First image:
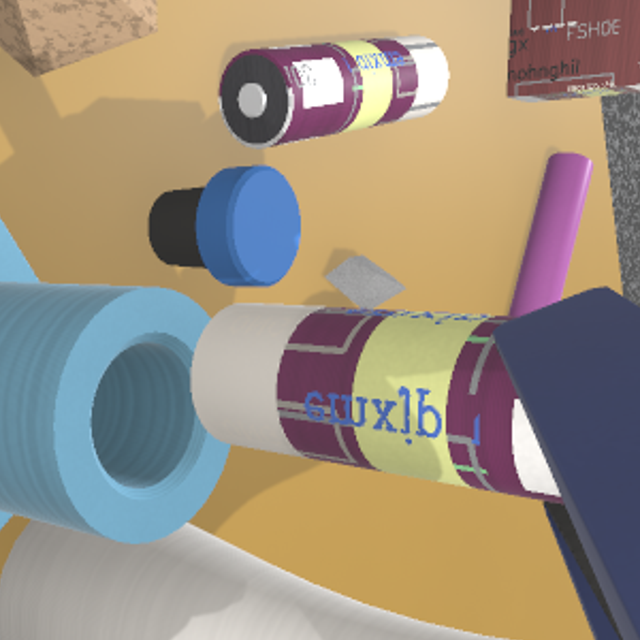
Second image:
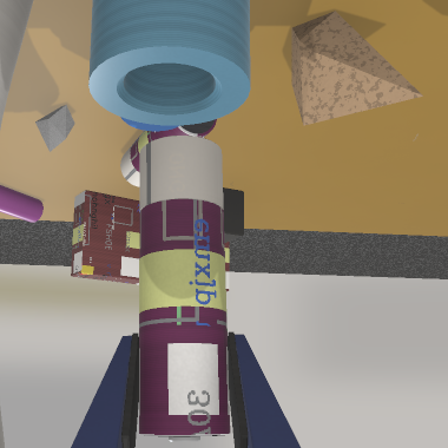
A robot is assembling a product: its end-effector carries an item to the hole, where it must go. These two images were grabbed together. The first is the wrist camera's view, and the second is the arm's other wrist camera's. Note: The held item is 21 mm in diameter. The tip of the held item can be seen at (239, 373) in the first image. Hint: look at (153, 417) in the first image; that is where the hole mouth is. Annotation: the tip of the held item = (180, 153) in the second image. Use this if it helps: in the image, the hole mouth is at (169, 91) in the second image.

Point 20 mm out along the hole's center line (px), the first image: (255, 431)
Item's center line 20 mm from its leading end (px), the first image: (347, 386)
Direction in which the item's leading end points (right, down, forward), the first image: [-0.73, -0.13, 0.67]
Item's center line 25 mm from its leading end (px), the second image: (181, 247)
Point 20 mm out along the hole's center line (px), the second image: (167, 168)
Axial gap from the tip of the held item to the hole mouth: 13 mm
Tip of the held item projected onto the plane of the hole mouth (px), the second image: (181, 107)
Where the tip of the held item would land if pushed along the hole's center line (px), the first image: (177, 367)
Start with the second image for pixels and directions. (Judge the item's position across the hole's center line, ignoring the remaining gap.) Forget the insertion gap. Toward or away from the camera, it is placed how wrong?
Too far away from the camera
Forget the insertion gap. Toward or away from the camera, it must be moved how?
Toward the camera
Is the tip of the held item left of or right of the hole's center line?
Right
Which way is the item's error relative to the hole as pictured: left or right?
Right
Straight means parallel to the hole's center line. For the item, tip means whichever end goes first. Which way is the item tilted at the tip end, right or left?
Left
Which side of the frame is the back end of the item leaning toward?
Right
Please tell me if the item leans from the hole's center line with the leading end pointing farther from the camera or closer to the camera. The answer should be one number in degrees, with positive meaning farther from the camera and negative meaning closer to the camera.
3
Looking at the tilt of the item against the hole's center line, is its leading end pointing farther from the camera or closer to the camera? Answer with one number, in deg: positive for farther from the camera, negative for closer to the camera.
3
